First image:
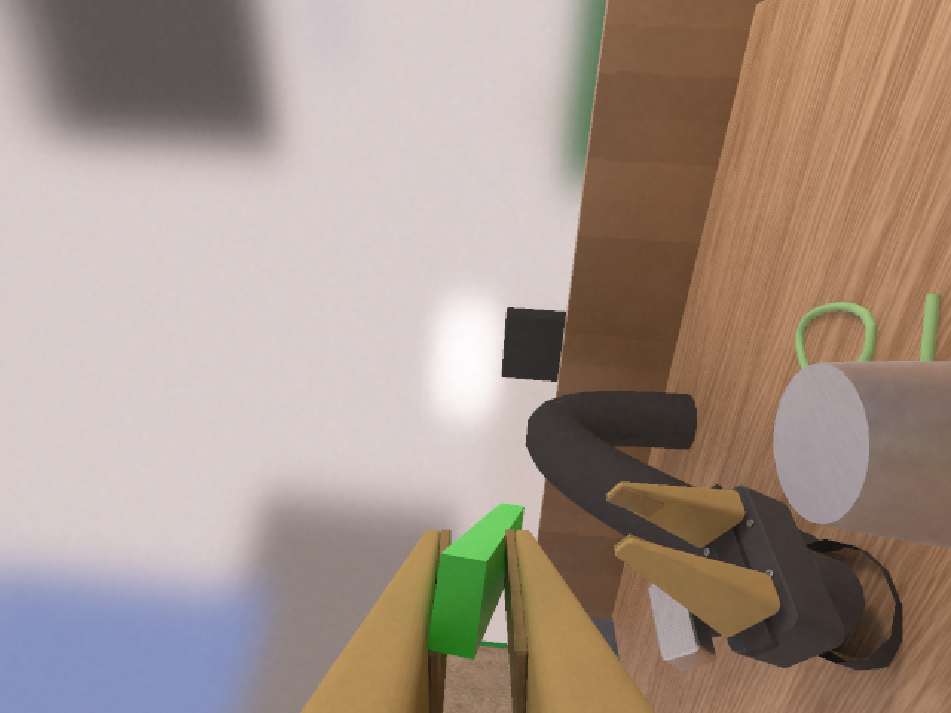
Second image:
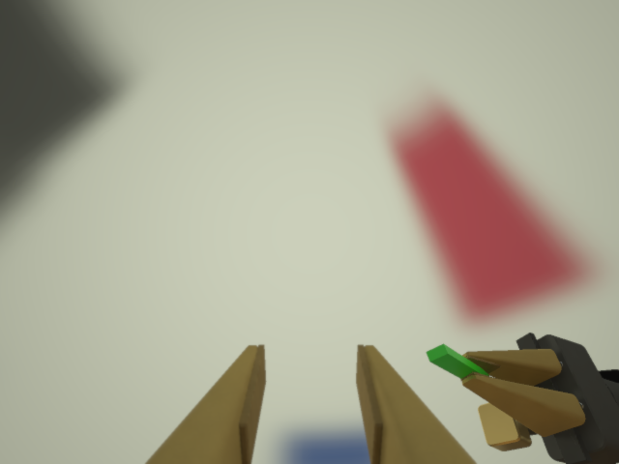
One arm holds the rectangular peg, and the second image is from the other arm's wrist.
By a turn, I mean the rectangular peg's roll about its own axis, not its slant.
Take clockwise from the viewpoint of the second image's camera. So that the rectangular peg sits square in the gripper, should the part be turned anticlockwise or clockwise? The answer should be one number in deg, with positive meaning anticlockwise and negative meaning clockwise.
-8.1

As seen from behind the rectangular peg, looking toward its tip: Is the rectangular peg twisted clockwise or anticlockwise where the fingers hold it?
clockwise

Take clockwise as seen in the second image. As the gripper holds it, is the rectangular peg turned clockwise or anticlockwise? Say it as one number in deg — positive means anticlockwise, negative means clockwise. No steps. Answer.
8.1
